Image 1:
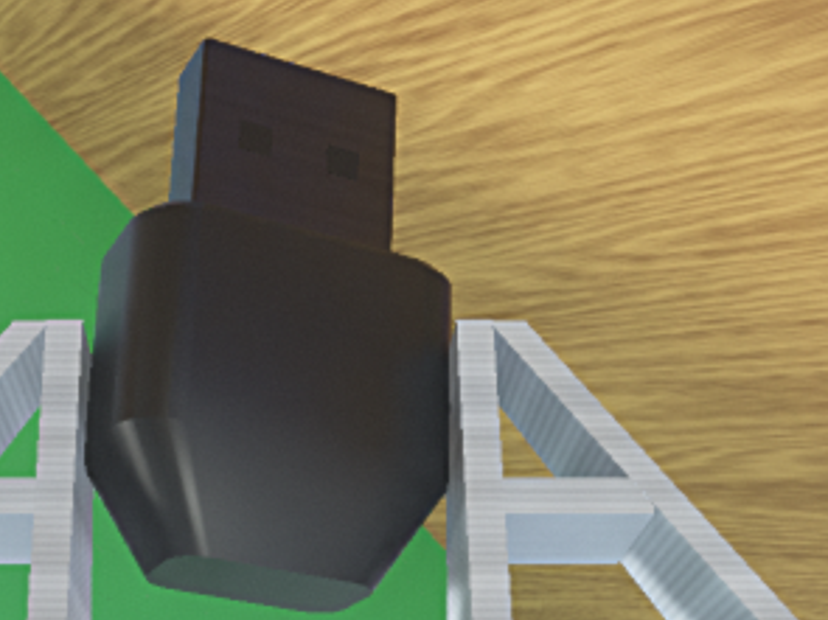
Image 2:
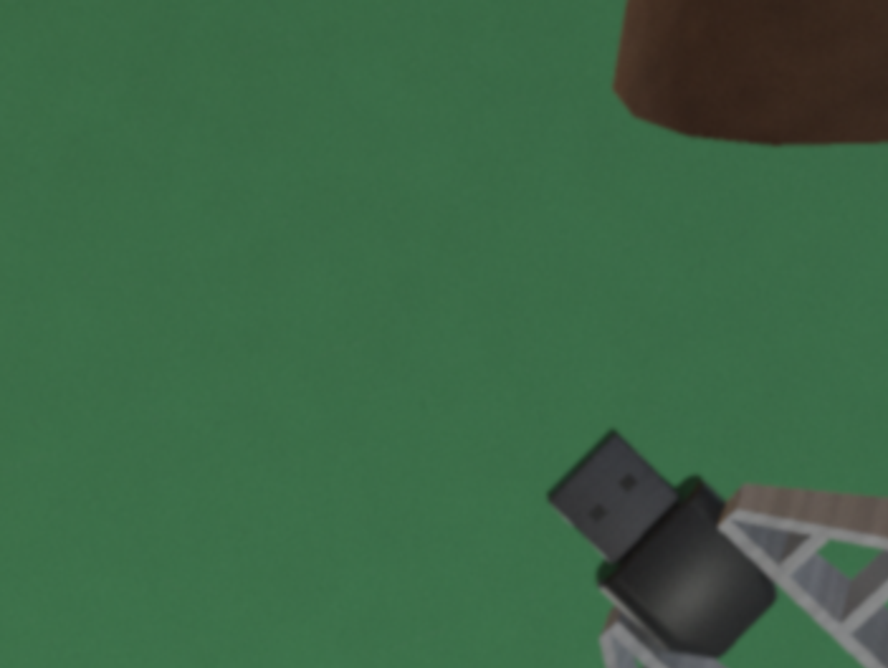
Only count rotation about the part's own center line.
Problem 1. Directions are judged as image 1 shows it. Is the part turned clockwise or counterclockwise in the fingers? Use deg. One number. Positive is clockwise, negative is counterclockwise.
23
